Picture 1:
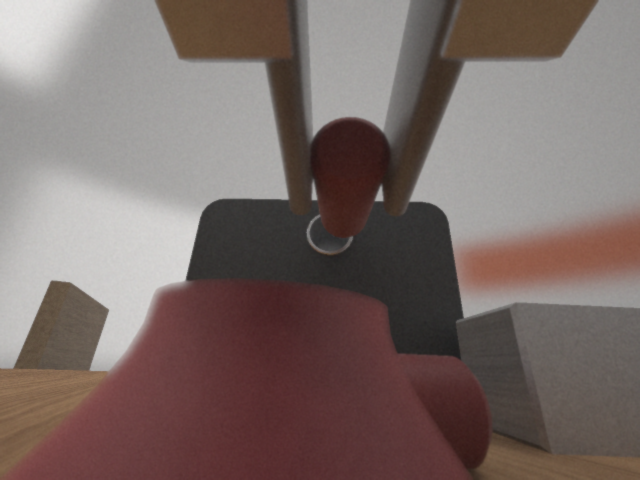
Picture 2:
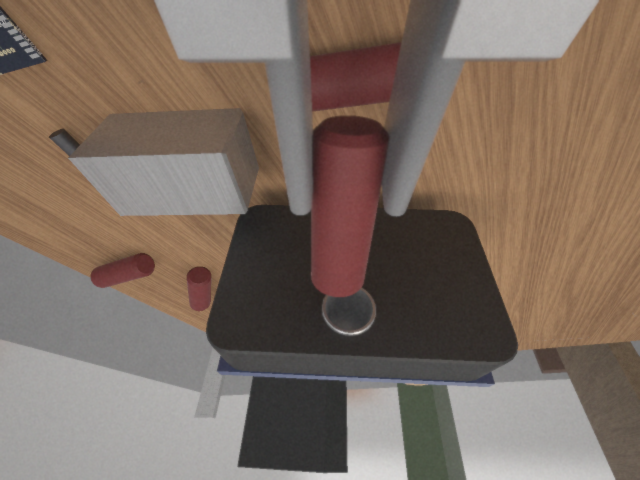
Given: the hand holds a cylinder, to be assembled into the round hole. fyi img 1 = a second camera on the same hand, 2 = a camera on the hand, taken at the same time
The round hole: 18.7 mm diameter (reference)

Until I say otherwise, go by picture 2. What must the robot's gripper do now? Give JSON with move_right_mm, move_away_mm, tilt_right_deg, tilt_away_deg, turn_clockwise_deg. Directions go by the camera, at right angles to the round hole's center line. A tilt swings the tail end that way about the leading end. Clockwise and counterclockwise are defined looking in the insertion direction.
{"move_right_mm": 5.7, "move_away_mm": -0.8, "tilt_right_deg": 1, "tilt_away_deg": -12, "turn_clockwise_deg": 0}
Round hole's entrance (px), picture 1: [329, 232]
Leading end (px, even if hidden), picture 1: [343, 216]
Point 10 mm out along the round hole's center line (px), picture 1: [329, 222]
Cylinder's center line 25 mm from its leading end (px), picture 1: [345, 194]
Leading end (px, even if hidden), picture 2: [337, 280]
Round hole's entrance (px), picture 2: [349, 307]
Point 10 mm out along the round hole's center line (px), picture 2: [351, 295]
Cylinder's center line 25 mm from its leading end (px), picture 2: [342, 222]
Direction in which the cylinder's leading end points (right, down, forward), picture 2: [-0.02, 0.77, 0.64]
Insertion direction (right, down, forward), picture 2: [0.00, 0.61, 0.79]
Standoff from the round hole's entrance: 18.2 mm
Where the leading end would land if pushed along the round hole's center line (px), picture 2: [335, 302]
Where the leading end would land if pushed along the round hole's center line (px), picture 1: [342, 235]
